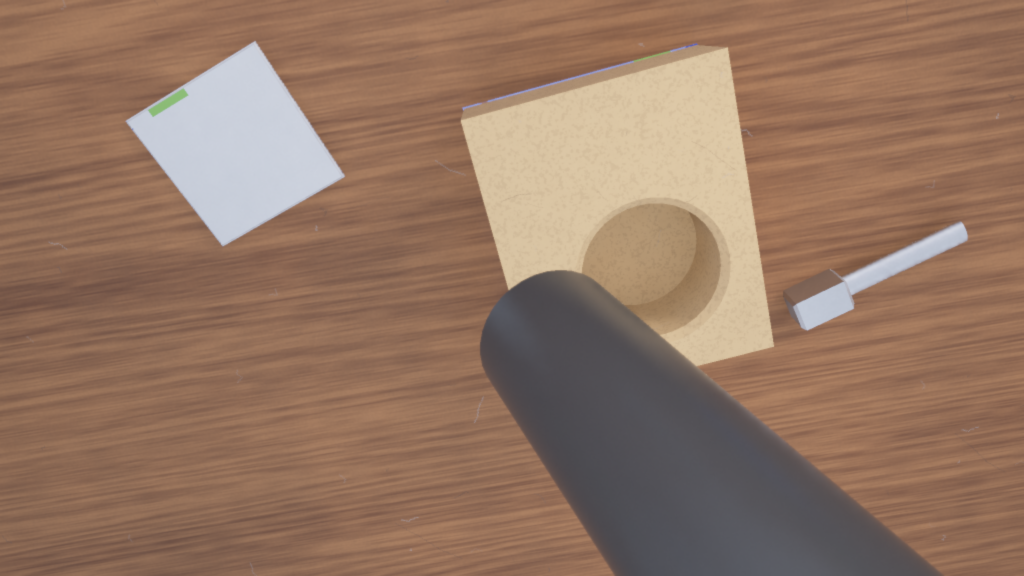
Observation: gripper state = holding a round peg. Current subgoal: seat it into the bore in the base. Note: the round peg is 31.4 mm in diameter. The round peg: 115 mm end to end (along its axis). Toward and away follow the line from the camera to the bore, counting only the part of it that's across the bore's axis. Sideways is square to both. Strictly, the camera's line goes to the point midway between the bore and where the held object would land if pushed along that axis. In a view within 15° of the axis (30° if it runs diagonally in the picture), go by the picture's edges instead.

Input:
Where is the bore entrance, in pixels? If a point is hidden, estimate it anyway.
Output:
(653, 274)

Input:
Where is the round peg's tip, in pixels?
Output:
(550, 338)

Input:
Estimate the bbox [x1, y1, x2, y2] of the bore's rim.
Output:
[583, 205, 722, 338]

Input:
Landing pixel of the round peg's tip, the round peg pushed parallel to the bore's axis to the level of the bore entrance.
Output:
(538, 281)

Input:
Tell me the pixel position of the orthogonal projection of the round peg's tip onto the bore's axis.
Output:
(689, 328)

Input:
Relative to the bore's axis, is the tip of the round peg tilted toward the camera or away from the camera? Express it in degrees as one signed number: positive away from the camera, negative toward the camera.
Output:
-11

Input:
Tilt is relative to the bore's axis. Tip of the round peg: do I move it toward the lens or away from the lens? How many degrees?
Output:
Away from the lens, 11°

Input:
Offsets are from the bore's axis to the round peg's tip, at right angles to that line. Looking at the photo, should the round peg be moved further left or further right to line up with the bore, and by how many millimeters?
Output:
Further right, 28.1 mm

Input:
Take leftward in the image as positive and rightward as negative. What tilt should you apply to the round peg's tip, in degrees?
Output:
-14°

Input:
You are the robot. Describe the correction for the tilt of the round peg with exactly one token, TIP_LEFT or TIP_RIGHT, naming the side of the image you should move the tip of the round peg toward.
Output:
TIP_RIGHT
